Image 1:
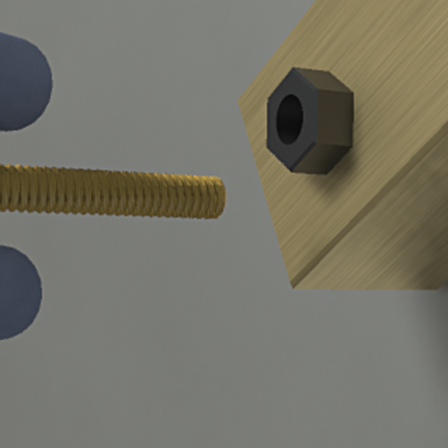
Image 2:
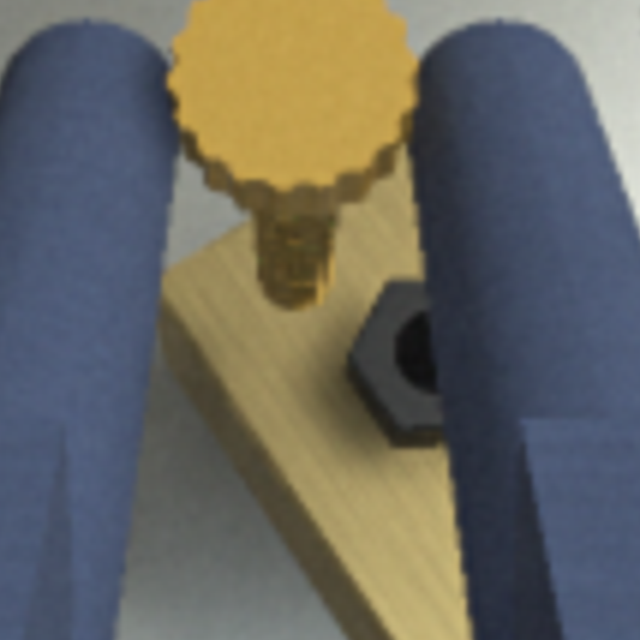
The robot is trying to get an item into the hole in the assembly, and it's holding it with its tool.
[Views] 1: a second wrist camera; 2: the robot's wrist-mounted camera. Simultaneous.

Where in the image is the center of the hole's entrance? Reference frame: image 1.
[289, 119]

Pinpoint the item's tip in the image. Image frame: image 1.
[216, 198]

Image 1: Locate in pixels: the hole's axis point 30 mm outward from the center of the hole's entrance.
[82, 100]

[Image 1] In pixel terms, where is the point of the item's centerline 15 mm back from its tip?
[113, 193]

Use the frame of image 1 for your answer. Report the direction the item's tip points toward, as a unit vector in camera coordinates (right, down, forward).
[0.80, 0.03, 0.60]

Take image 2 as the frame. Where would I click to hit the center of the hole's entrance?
[437, 351]

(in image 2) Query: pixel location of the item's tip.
[295, 275]

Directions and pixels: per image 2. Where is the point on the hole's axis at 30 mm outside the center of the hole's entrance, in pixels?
[465, 235]

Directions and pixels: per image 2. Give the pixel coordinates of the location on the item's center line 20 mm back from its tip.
[294, 189]

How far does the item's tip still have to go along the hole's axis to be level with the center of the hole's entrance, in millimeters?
8.6 mm

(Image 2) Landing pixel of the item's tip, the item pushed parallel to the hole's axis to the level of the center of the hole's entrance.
[296, 306]

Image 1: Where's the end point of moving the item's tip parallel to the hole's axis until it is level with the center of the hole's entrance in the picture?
[270, 200]

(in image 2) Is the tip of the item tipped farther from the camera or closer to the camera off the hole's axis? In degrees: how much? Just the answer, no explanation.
0 deg

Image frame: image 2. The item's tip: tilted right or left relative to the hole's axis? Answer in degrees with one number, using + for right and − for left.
0

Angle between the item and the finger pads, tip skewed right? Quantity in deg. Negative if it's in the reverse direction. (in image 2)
0

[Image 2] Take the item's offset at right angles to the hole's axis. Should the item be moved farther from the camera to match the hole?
No

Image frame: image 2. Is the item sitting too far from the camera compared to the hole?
Yes

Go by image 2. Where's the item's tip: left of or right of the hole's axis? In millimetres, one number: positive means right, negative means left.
-11.5

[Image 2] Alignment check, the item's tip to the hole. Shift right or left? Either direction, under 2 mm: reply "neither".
right
